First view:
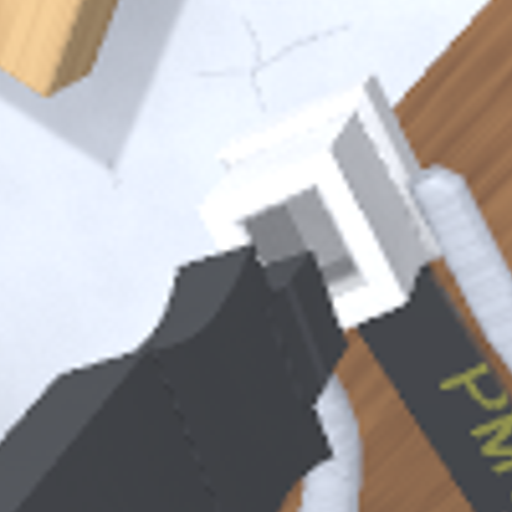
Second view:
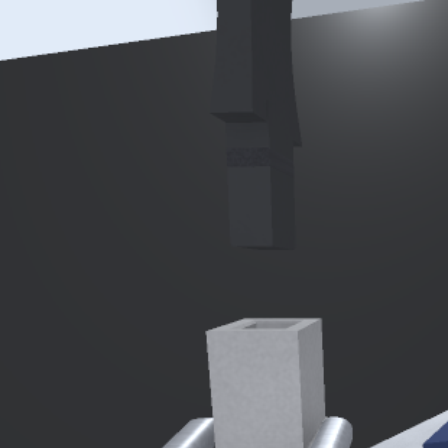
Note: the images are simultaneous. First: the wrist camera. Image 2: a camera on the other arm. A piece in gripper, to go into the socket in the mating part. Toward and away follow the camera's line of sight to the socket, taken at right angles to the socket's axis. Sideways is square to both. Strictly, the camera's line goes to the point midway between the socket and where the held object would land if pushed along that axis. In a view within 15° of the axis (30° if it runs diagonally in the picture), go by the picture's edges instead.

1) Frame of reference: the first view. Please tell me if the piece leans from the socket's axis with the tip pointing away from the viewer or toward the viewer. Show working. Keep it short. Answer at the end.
If it were straight, the piece would be seen about 19° from end-on
It's seen about 17° from end-on
Its tail end leans 19 - 17 = 2° toward the viewer, so its tip points away from the viewer
Answer: away
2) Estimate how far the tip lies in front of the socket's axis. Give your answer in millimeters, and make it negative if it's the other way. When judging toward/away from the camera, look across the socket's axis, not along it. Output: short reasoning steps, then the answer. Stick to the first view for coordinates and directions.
The first view: tip at (296, 307), socket at (303, 255)
The second view: tip at (264, 248), socket at (269, 324)
Let g be the gap along the axis, d the offset away from the first view's camera, and s the offset to the right in the first view
s ≈ 1.6 mm
In the first view it looks 4.1 mm out along the axis: 0.31 g + 0.95 d - 0.02 s = 4.1
In the second view it looks 11.5 mm out along the axis: 0.99 g - 0.04 d - 0.12 s = 11.5
Solving: g = 11.8 mm, d = 0.5 mm
Answer: -0.5
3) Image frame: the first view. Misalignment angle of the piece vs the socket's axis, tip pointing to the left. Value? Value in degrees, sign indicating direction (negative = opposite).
-2
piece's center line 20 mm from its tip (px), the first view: (249, 374)
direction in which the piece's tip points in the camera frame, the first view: [0.01, -0.30, 0.95]
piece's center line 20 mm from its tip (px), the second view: (260, 109)
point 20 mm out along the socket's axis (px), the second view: (261, 193)
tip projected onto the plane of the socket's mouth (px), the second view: (269, 325)
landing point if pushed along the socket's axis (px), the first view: (316, 269)
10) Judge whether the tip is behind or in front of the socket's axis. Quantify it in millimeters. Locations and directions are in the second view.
1.7 mm in front
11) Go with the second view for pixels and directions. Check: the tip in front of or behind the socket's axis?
in front
